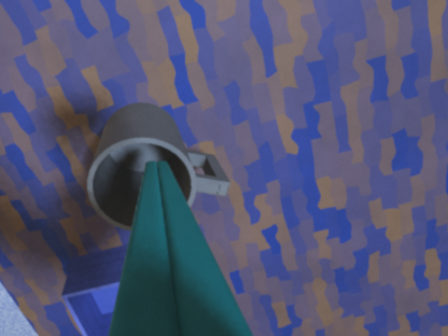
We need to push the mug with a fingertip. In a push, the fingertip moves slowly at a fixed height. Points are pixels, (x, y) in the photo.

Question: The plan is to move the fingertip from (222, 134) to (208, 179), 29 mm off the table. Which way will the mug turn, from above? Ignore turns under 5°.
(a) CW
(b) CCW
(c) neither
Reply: a
